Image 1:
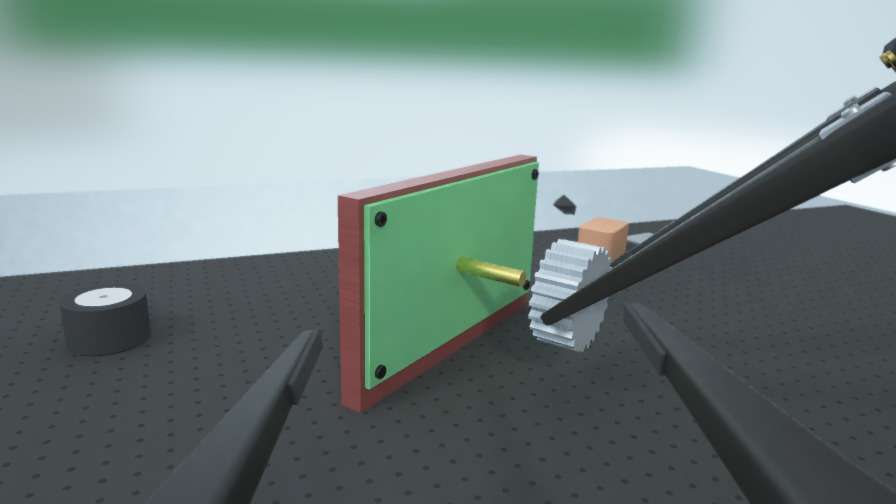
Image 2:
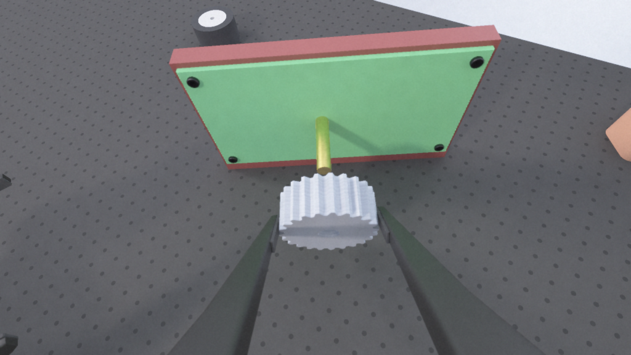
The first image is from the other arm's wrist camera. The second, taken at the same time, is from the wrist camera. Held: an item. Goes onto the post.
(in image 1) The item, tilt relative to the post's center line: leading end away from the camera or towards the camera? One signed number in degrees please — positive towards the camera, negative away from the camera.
0
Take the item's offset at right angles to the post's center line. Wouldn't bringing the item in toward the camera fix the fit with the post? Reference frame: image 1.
Yes
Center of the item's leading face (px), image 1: (552, 289)
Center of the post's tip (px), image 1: (522, 279)
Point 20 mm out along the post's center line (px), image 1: (567, 289)
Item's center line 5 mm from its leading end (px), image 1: (563, 292)
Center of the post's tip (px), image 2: (324, 170)
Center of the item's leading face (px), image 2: (327, 197)
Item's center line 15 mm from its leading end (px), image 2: (328, 228)
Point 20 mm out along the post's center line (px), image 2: (325, 209)
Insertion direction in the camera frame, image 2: [-0.02, -0.85, 0.52]
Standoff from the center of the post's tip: 13.2 mm
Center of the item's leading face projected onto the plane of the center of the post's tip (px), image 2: (325, 172)
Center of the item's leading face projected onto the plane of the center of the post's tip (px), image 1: (523, 282)
